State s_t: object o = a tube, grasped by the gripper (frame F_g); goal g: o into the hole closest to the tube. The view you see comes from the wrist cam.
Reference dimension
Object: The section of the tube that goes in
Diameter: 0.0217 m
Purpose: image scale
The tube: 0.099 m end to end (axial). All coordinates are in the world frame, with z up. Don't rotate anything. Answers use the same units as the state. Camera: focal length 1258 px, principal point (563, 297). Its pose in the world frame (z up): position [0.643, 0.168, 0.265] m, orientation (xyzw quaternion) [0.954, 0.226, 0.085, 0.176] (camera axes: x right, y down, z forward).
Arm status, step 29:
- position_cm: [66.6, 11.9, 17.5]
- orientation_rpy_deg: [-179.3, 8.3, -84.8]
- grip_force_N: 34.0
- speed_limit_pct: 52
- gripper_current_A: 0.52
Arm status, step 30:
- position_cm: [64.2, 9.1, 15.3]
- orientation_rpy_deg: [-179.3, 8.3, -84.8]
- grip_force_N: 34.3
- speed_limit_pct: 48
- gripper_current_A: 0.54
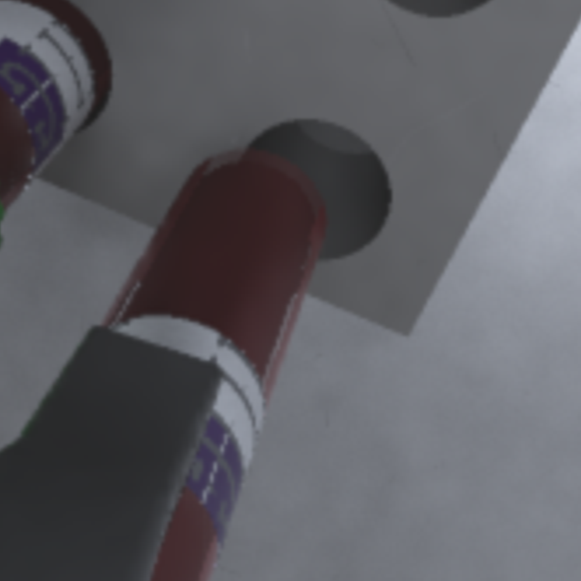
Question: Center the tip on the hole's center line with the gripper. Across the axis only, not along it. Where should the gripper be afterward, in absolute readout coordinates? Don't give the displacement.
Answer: [64.9, 9.4, 15.3]

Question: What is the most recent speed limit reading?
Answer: 48%
